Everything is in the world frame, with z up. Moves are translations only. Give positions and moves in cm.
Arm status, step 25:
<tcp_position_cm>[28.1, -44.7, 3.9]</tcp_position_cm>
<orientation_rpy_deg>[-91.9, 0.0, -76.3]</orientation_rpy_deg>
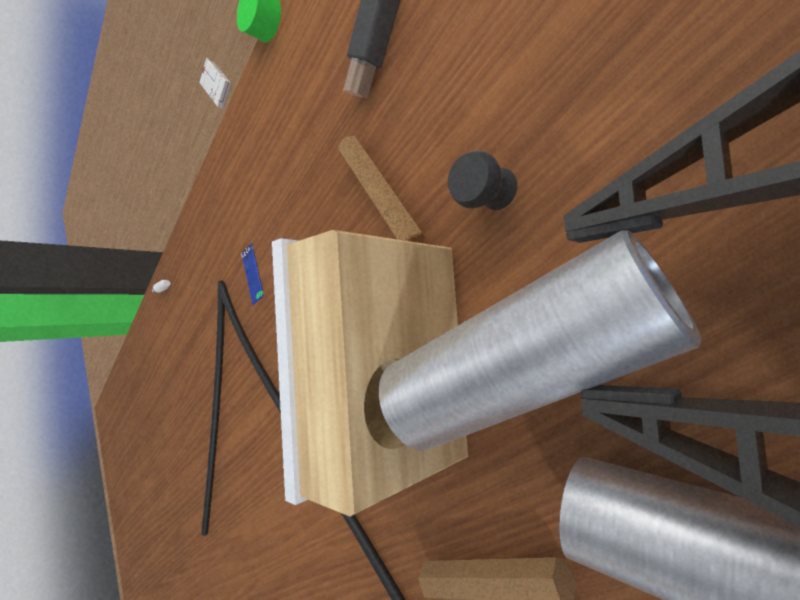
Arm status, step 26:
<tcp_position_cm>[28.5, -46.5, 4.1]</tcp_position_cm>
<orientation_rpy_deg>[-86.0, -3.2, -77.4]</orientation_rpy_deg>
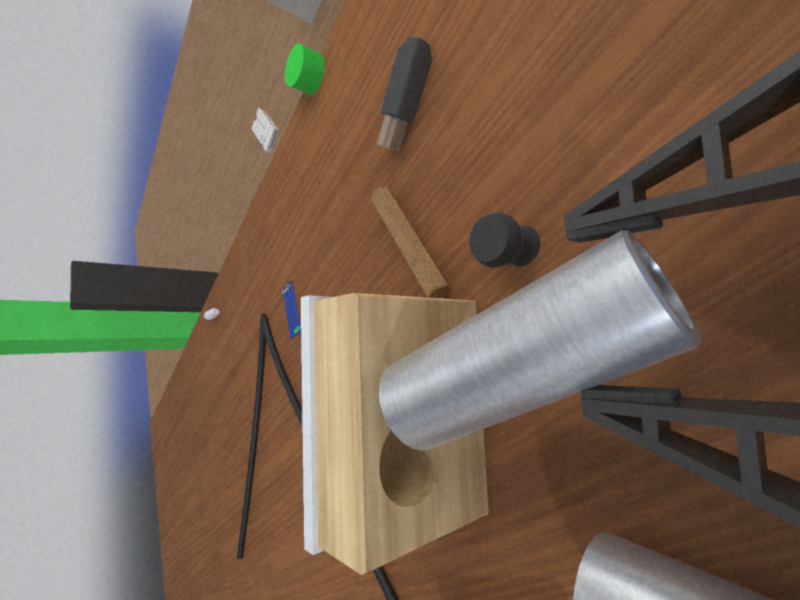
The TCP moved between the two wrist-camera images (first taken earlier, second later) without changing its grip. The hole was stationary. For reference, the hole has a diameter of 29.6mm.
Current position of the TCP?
[28.5, -46.5, 4.1]

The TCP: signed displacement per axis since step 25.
[0.4, -1.8, 0.2]
